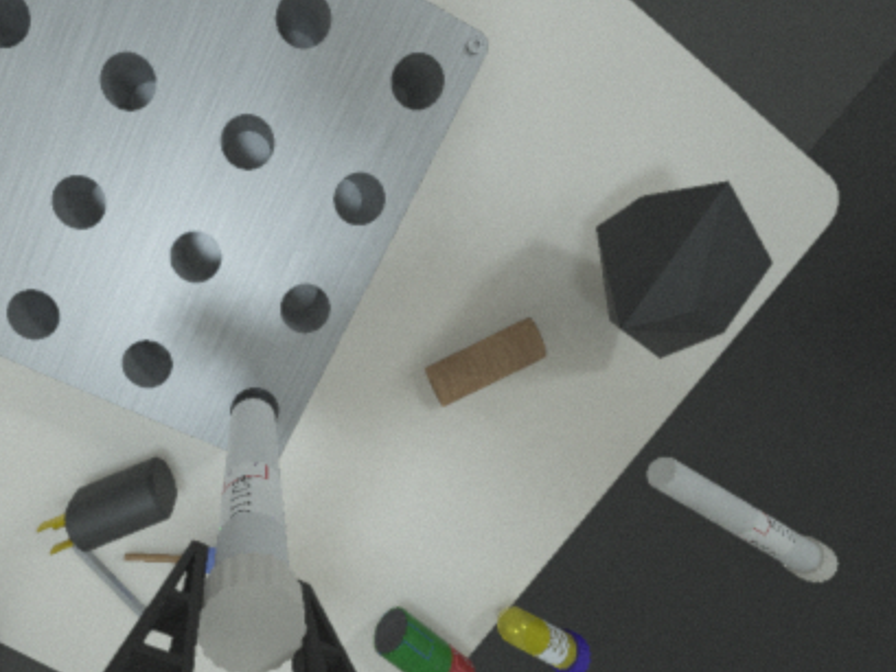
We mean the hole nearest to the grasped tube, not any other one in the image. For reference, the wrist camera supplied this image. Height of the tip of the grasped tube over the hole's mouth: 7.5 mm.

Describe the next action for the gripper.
It's lined up and straight, so slide it straight in.
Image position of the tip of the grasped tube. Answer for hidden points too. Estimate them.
[252, 419]
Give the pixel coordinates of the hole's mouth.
[254, 410]
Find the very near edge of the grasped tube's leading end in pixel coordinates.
[252, 400]
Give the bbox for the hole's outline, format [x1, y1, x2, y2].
[230, 387, 279, 433]
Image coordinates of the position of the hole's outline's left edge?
[229, 411]
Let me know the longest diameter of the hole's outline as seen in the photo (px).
49
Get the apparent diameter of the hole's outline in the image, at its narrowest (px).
46
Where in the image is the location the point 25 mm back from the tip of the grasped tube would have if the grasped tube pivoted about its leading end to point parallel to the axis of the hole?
[252, 446]
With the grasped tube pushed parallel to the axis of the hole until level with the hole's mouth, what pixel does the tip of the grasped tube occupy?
[252, 412]
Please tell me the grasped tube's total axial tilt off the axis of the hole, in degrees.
0
